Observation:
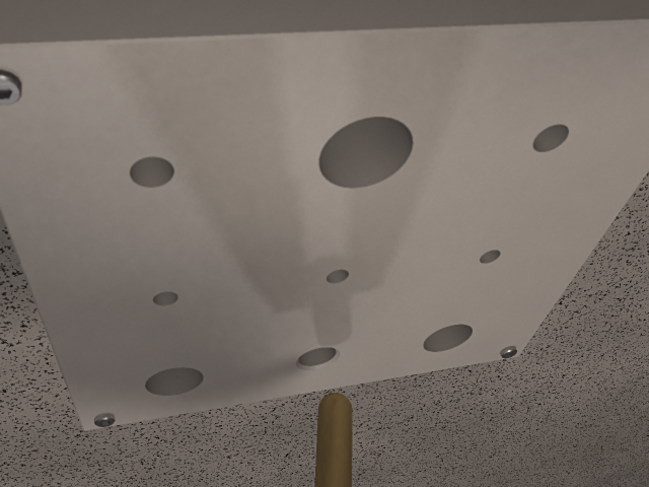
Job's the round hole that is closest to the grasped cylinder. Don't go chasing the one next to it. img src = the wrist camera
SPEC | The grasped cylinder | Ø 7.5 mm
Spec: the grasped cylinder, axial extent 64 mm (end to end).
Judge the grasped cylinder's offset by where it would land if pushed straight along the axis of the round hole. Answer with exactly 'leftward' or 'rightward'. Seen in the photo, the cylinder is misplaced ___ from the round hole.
rightward

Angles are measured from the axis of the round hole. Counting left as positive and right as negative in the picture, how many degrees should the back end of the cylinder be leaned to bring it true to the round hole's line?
-15°

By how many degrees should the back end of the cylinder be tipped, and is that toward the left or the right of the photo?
15°, toward the right.

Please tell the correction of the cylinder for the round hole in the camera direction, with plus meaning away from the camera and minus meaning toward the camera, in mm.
+3.4 mm

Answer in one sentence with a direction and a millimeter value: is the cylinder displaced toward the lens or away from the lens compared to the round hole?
It is displaced 3.4 mm toward the lens.

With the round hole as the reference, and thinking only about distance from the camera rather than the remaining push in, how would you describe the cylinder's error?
Closer to the camera than the target

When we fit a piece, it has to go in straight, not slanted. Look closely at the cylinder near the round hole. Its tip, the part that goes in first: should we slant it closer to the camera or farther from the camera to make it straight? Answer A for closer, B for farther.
A
